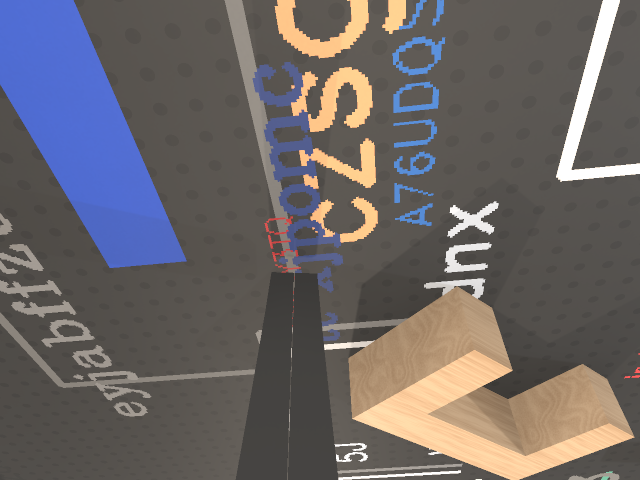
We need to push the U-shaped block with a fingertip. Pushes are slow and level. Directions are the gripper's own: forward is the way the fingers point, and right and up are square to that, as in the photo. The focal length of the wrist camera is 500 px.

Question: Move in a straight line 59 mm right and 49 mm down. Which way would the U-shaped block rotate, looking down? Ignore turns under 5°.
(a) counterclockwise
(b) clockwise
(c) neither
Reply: c
